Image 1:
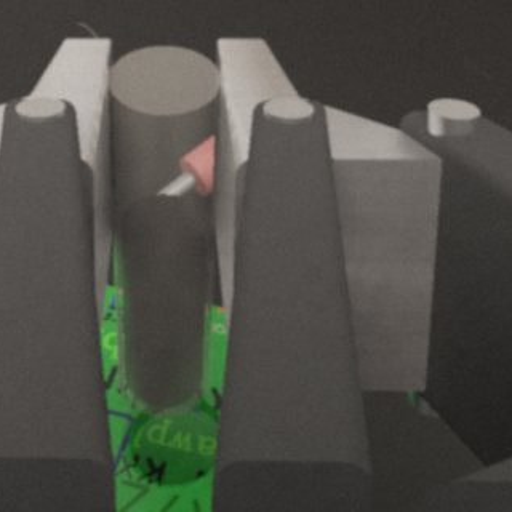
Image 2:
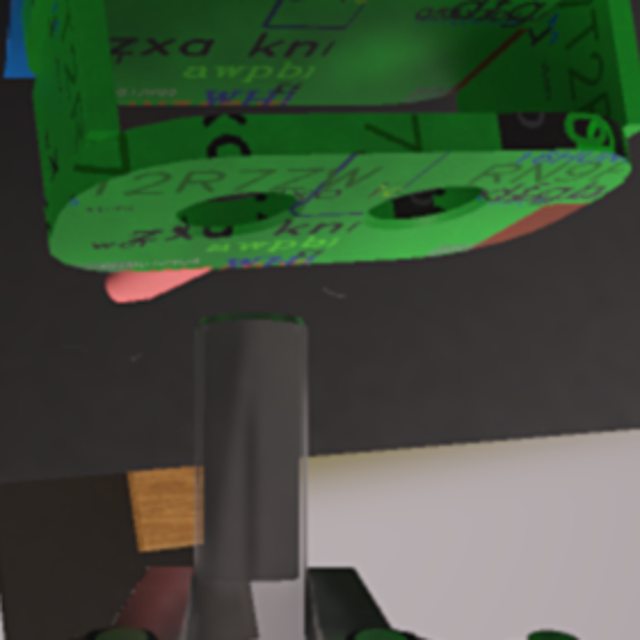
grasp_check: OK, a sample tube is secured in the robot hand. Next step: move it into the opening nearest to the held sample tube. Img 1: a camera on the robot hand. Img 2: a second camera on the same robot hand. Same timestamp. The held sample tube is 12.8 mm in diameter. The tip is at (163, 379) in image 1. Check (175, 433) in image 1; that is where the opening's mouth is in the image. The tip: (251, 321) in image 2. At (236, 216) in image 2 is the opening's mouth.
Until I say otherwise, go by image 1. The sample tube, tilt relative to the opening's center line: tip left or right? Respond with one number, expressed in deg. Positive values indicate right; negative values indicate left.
-7.7
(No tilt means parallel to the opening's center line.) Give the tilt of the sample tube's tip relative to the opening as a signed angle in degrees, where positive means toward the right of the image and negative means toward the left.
-7.7°
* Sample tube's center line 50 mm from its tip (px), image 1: (164, 93)
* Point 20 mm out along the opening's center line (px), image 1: (157, 344)
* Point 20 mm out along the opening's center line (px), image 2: (259, 386)
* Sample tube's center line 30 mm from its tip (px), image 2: (251, 582)
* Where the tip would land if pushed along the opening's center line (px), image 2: (237, 215)
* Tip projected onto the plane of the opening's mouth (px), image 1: (175, 433)
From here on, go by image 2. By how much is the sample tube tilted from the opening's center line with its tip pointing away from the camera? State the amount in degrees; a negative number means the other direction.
-1.1
